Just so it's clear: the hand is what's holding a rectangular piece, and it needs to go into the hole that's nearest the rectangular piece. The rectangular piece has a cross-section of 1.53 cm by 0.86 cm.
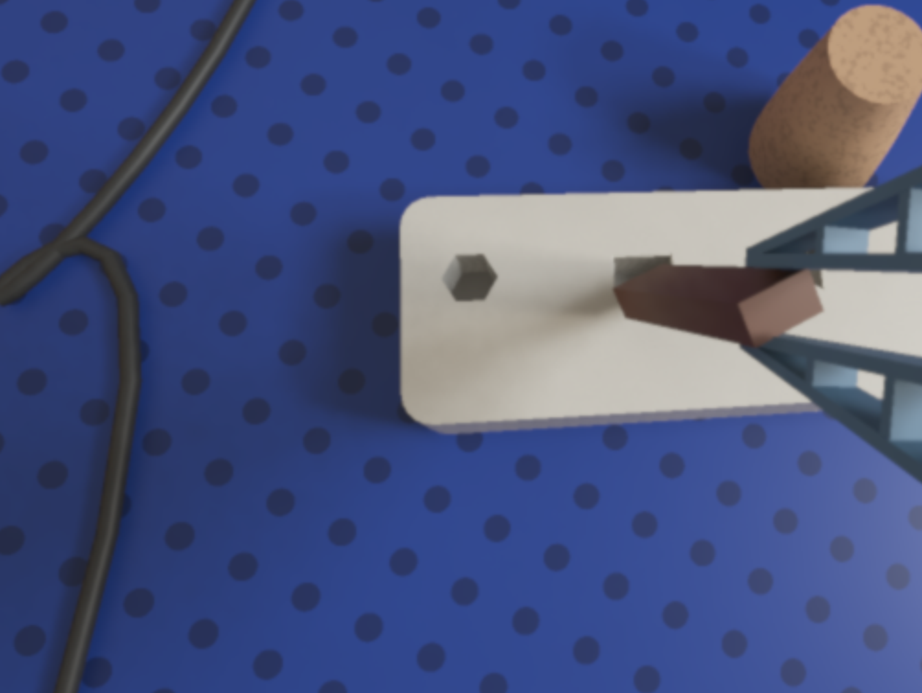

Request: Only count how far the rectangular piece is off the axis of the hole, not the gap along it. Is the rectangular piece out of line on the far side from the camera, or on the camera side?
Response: On the camera side, 7.0 mm.

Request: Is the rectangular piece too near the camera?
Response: Yes

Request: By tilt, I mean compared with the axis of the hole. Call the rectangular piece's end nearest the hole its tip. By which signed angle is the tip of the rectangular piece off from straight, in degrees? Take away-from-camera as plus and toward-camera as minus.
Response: +11°

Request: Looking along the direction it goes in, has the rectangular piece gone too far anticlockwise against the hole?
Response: Yes

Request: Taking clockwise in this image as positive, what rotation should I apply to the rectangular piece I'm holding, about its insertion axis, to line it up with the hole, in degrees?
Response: +24°

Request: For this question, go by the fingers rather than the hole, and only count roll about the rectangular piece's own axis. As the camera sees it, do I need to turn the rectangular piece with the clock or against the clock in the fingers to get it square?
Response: with

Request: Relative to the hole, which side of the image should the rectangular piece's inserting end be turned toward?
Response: Right
